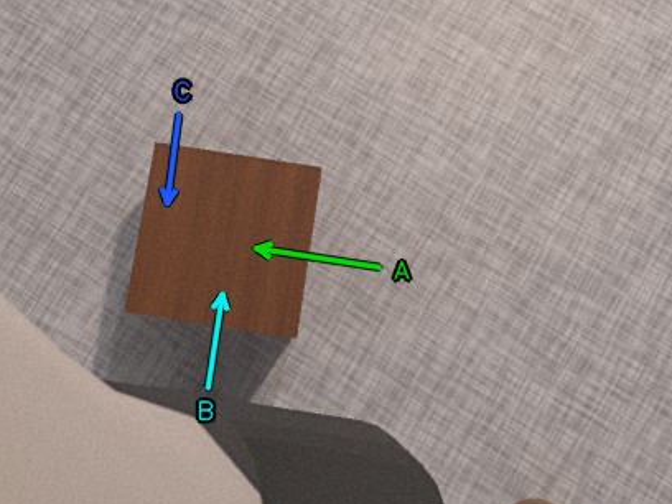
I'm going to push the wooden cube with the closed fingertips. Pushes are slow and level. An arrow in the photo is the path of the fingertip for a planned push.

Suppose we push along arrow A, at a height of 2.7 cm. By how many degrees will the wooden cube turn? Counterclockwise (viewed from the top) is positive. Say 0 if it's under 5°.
0
